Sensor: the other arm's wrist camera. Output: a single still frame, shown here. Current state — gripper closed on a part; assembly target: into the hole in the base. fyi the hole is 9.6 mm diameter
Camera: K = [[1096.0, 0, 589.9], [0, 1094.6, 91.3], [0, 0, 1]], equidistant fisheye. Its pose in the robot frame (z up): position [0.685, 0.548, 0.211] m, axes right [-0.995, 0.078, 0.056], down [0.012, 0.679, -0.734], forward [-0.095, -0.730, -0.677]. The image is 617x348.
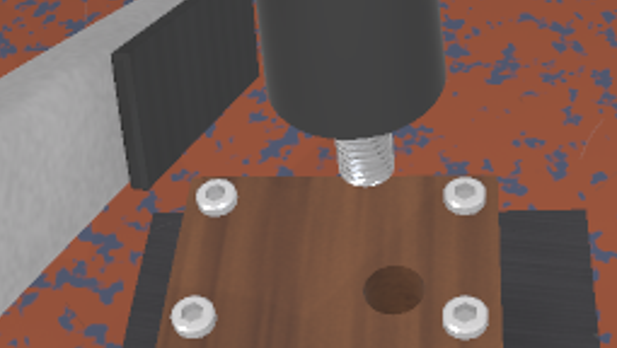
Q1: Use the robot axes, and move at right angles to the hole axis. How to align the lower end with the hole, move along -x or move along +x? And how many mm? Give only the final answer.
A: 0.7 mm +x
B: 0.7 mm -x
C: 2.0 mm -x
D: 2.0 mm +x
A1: C
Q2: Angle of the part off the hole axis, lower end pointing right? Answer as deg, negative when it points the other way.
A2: 0
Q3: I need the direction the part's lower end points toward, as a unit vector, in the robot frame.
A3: [0.00, 0.00, -1.00]
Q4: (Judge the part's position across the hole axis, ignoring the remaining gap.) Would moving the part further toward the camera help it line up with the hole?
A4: Yes
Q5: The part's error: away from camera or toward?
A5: Away from the camera.
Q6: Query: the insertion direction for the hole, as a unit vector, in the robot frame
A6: [0.00, 0.00, -1.00]
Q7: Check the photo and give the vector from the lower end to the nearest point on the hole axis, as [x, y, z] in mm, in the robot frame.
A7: [-2.0, 2.4, 0.0]
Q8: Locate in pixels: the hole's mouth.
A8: [394, 289]
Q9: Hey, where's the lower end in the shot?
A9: [367, 167]
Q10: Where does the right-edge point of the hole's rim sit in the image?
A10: [424, 285]
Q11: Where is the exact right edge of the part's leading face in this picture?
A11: [394, 164]
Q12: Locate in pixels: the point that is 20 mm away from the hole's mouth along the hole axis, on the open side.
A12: [383, 204]
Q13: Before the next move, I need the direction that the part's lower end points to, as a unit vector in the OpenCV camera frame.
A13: [-0.06, 0.73, 0.68]
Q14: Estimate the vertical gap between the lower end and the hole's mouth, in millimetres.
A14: 25.1
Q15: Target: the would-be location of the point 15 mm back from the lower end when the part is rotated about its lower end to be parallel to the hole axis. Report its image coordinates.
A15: [357, 87]
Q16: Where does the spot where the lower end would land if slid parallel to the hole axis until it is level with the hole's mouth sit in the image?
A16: [382, 277]
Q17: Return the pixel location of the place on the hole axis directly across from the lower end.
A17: [380, 180]
